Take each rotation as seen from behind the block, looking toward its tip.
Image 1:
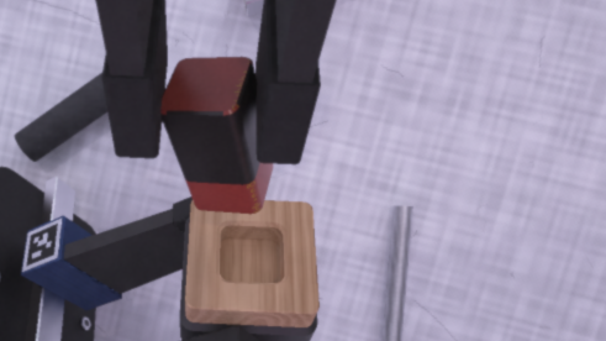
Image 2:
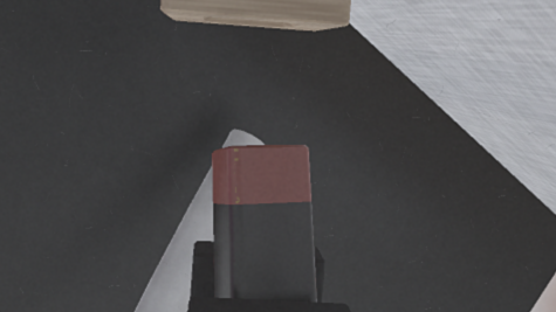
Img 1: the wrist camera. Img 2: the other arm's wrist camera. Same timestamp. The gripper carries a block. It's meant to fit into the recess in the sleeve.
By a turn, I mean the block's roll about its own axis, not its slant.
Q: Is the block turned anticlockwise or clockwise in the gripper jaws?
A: Clockwise
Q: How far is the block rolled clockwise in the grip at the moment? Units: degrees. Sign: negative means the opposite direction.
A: 13
